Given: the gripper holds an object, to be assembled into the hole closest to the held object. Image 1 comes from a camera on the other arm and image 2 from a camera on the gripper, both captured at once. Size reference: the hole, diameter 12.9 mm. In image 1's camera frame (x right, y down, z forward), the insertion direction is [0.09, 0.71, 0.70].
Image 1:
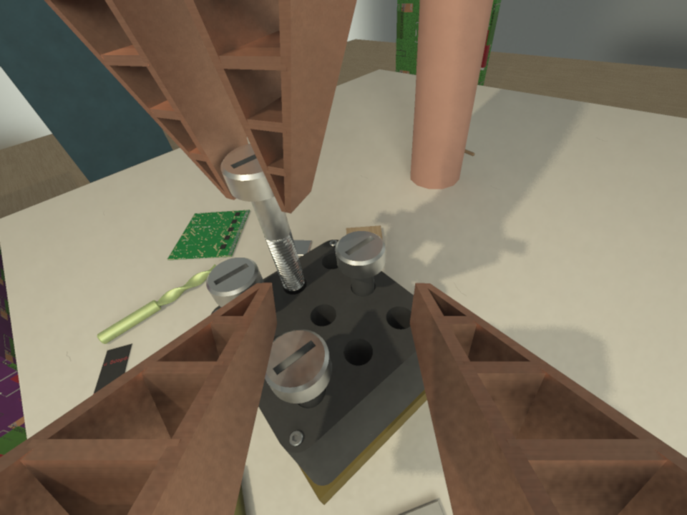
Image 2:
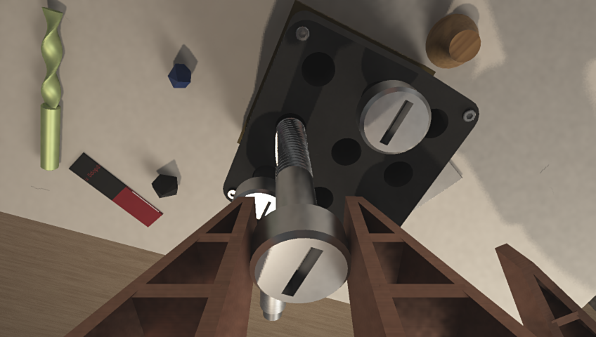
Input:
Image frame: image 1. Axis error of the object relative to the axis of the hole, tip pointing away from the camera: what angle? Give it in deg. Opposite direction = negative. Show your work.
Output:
Tip at (293, 282)
50 mm back along its center line: (269, 210)
If it were straight, that would be at (268, 204)
The difference has a component of 5.8 px toward the camera
At about 1.35 px/mm, that's 5.8 / 1.35 = 4.3 mm
Its tail end leans asin(4.3 / 50) = 5° that way, so its tip points away from the camera
=> 5
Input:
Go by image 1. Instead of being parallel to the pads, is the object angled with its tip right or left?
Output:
left
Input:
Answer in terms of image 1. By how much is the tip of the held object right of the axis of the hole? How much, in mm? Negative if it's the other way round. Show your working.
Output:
Tip at (293, 282), hole at (294, 285)
Gap along the axis ≈ 2.5 mm
Pushed straight in, it lands at (294, 285)
Its miss has a component of 0.0 px right
Scale that way ≈ 1.89 px/mm
Offset = 0.0 / 1.89 = 0.0 mm
=> 0.0
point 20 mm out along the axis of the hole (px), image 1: (286, 259)
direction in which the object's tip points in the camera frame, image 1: [0.07, 0.64, 0.76]
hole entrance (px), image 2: (290, 128)
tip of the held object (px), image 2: (290, 130)
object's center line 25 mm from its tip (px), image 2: (292, 161)
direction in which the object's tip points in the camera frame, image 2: [-0.06, -0.52, 0.85]
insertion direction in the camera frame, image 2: [0.00, -0.46, 0.89]
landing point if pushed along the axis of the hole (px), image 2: (290, 128)
